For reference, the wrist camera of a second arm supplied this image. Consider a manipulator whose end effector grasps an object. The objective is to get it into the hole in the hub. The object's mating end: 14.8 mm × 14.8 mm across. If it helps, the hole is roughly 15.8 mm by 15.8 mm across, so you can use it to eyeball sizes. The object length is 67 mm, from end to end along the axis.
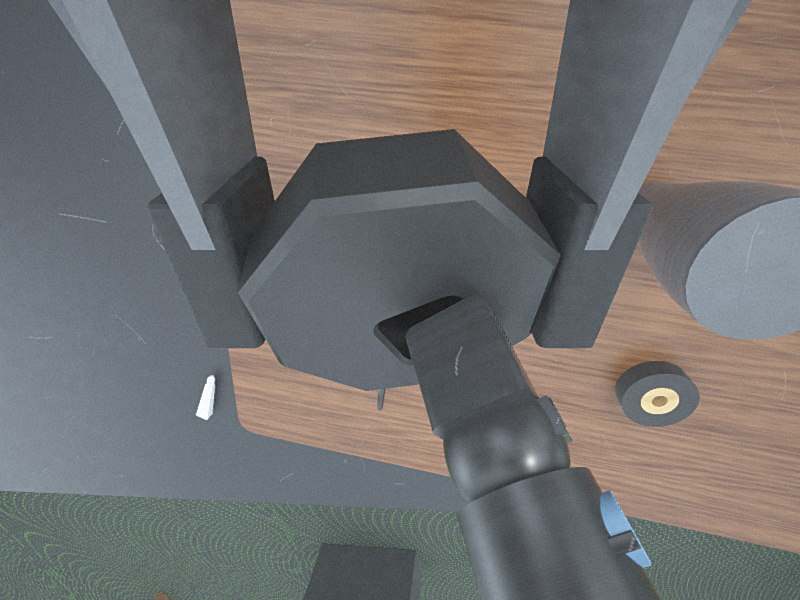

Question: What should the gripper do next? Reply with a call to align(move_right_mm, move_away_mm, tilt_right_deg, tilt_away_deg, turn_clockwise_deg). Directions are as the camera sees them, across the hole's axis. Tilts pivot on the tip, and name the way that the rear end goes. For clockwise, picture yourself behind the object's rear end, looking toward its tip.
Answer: align(-4.4, 0.9, -7, 1, 4)

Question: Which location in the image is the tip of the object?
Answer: (455, 331)

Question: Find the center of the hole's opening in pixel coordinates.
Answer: (431, 334)

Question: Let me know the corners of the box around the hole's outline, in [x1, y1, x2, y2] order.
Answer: [372, 295, 484, 366]

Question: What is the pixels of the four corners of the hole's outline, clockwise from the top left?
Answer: (372, 327), (458, 295), (484, 340), (410, 366)

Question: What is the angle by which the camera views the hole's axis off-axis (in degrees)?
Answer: 56°

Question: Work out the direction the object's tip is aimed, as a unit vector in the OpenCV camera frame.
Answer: [-0.21, -0.71, 0.67]

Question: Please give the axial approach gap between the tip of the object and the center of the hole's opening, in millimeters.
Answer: 1.0 mm

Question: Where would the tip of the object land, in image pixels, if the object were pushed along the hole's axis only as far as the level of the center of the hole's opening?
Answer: (454, 326)

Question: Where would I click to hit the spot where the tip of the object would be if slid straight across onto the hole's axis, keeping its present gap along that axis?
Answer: (432, 339)
